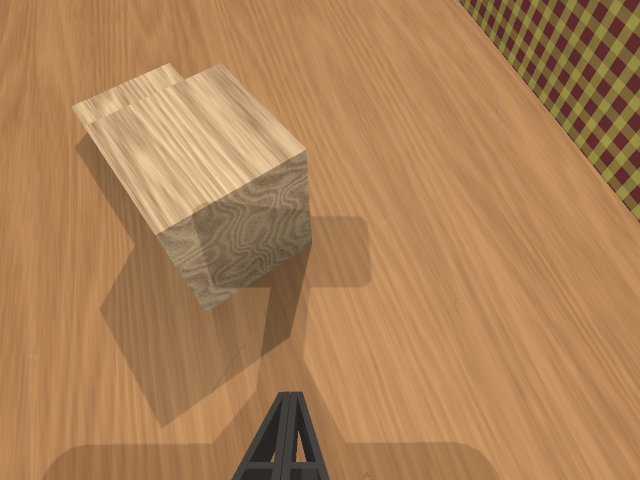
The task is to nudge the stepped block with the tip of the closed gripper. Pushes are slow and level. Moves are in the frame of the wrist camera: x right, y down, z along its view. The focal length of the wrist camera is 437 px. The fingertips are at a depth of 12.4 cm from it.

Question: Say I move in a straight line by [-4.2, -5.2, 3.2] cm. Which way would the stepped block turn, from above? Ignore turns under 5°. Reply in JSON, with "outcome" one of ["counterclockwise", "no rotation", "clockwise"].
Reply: {"outcome": "clockwise"}

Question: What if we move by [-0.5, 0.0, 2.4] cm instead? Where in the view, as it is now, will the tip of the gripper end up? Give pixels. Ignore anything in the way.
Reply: [282, 381]

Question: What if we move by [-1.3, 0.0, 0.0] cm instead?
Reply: [246, 408]
